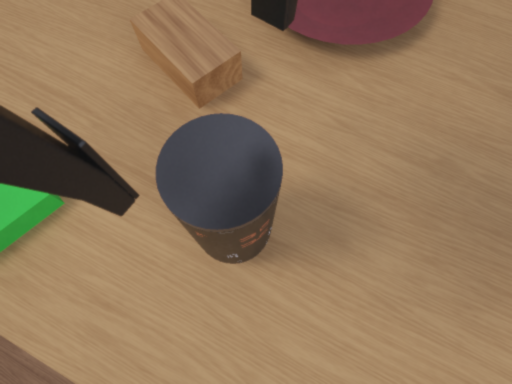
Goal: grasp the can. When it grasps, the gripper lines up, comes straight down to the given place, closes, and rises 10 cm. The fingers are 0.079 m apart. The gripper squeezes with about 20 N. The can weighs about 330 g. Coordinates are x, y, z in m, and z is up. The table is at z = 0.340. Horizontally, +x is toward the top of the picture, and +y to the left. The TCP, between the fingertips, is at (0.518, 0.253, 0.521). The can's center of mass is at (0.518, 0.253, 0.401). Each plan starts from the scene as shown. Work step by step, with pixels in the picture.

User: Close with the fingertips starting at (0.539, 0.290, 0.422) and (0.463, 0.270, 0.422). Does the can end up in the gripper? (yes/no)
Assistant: Open fingertips: (170, 163) and (193, 283)
Their height above the table: 0.082 m
Way in: clear.
The fingers overlap it by 0.040 m from their tips.
They meet a corner or a slope.
That's too steep for friction to hold.
Answer: no

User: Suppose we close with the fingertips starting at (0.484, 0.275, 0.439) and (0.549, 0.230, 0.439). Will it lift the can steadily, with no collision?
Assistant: Open fingertips: (180, 242) and (262, 138)
Their height above the table: 0.099 m
Way in: clear.
The fingers overlap it by 0.023 m from their tips.
Width at the pads: 0.065 m
Once gripped, the pads press on it head-on.
Weight: about 330 g
Center of mass: (228, 204), 0.001 m horizontally from the middle of where it's gripped
The pads can hold that.
Answer: Yes.

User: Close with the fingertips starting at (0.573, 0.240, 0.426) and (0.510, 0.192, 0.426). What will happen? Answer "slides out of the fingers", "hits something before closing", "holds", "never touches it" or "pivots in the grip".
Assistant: Open fingertips: (247, 116) and (324, 203)
Their height above the table: 0.086 m
Way in: clear.
Between the pads: nothing. They close 0.003 m to the side of it.
Answer: never touches it

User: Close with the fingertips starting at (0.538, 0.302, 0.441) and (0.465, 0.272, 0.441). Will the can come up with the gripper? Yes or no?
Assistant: Open fingertips: (141, 151) and (183, 276)
Their height above the table: 0.101 m
Way in: clear.
The fingers overlap it by 0.021 m from their tips.
They meet a corner or a slope.
That's too steep for friction to hold.
Answer: No

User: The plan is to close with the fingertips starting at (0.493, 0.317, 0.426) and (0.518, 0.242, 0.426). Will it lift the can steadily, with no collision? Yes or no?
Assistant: Open fingertips: (117, 230) and (243, 191)
Their height above the table: 0.086 m
Way in: a finger hits the can at (246, 180).
Answer: No

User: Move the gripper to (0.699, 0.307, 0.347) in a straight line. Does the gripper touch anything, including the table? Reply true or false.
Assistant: Path of the gripper's tip: (202, 94) to (186, 57)
Height above the table: 0.181 m to 0.007 m
After 0.211 m, a finger hits the block at (219, 36).
Answer: true
